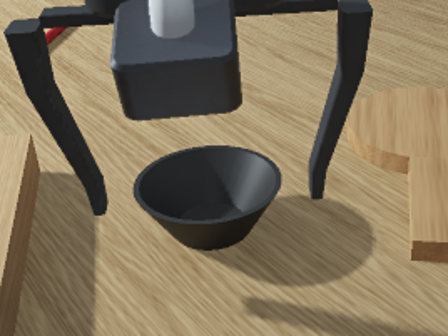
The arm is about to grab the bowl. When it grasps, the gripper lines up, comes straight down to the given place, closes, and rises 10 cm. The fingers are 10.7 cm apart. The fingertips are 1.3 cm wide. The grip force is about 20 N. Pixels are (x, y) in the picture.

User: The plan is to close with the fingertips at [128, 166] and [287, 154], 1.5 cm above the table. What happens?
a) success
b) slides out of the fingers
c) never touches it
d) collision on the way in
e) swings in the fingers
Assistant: c
